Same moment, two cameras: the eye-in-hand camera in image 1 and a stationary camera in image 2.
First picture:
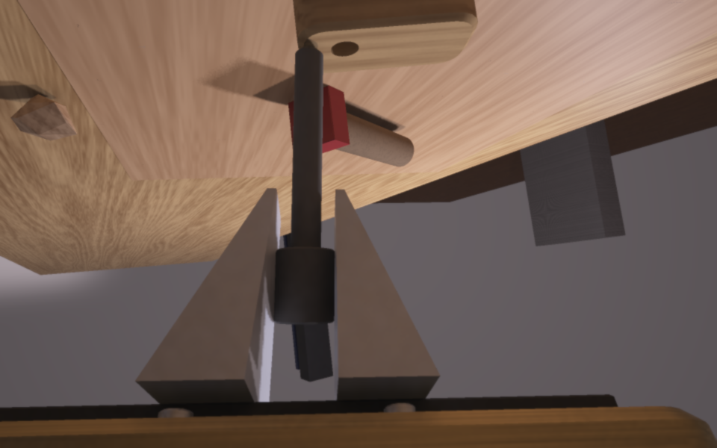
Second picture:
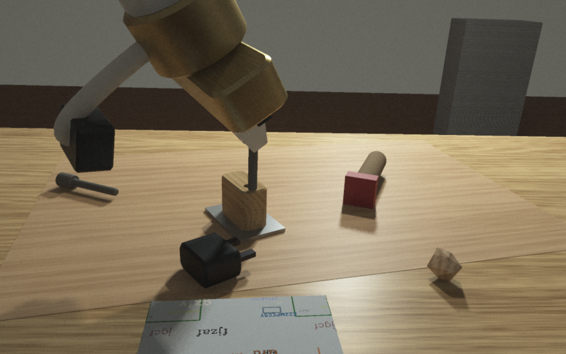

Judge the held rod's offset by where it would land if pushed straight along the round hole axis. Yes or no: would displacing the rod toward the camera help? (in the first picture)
No
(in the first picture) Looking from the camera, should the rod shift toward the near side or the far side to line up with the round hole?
Far side
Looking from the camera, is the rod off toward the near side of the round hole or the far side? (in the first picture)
Near side
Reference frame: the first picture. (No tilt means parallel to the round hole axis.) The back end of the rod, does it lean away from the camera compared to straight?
No
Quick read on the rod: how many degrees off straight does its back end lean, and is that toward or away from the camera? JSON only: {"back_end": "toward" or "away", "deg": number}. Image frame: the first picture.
{"back_end": "toward", "deg": 3}
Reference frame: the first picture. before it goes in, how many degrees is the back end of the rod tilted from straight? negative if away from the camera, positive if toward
+3°
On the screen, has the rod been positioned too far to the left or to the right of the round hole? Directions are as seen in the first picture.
It has been positioned too far to the left.
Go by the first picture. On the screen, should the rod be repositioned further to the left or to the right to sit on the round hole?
It should be repositioned further to the right.
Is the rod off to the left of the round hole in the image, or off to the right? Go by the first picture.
It's off to the left.
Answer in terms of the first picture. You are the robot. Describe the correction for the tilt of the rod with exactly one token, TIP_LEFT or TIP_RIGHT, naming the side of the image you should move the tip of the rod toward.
TIP_LEFT
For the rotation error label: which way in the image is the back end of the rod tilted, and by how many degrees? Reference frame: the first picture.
Left, 6°
